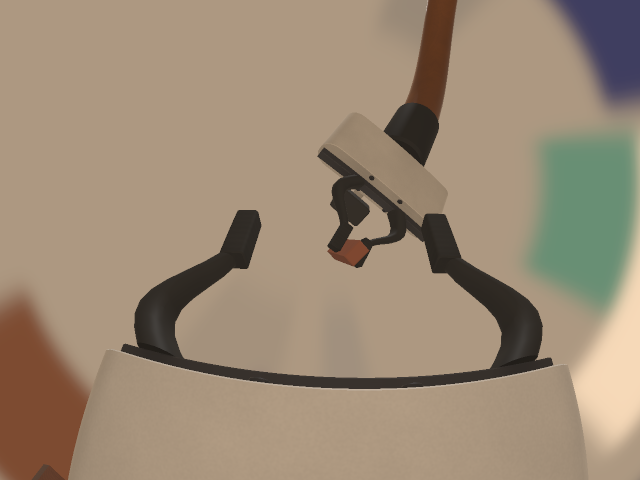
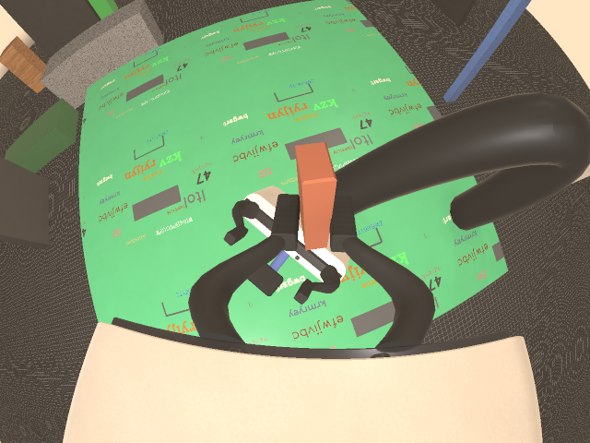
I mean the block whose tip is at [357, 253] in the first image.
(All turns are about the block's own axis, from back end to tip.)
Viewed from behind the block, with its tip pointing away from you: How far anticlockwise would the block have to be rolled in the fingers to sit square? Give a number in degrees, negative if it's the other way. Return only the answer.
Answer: -10
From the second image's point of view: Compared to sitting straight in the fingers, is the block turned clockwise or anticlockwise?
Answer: anticlockwise
